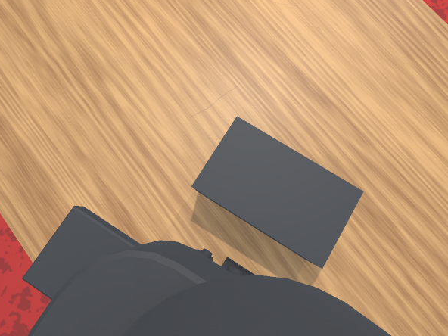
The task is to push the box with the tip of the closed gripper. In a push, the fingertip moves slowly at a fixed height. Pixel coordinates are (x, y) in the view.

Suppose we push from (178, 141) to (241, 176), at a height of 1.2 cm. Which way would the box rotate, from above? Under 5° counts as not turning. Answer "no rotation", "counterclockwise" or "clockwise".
no rotation
